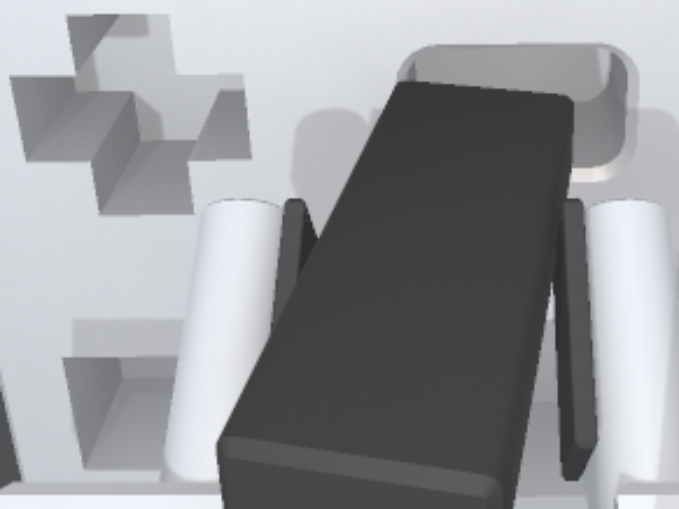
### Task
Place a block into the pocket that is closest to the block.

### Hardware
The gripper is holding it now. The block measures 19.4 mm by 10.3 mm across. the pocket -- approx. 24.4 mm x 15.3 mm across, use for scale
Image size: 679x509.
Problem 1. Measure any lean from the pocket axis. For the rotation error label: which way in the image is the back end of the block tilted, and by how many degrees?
Left, 10°
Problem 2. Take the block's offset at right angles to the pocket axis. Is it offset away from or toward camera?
Toward
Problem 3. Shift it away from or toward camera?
Away
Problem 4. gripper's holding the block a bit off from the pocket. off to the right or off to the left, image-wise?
to the left
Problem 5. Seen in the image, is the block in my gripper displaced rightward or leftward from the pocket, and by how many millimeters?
Leftward, 3.7 mm
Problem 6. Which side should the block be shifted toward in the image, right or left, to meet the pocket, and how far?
Right, 3.7 mm
